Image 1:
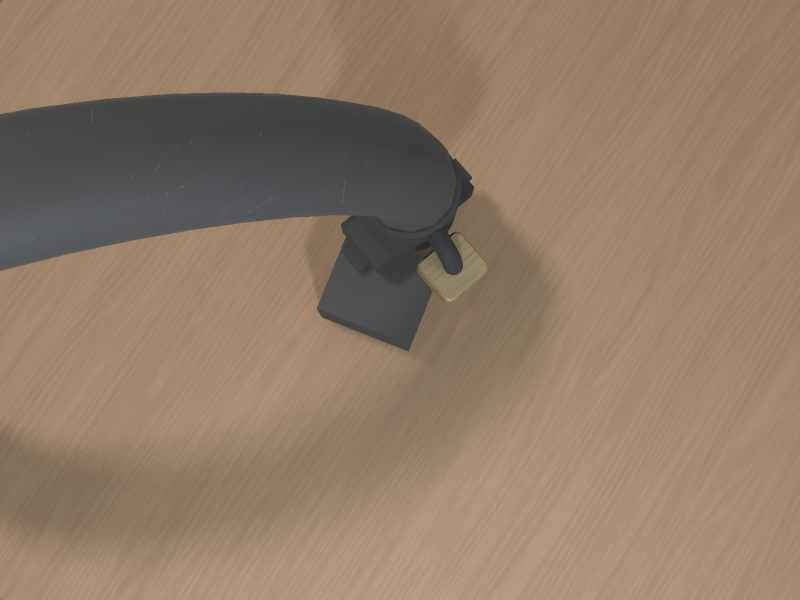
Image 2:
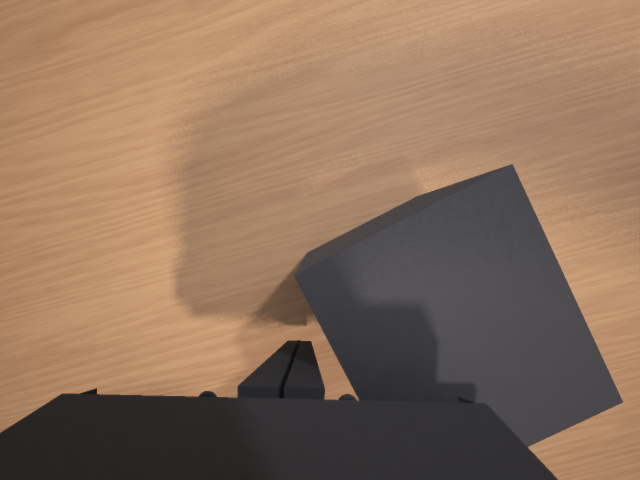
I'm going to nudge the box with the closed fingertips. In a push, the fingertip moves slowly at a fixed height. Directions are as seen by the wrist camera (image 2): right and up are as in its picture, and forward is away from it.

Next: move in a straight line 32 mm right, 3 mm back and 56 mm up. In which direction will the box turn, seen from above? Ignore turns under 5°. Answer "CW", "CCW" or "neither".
CW
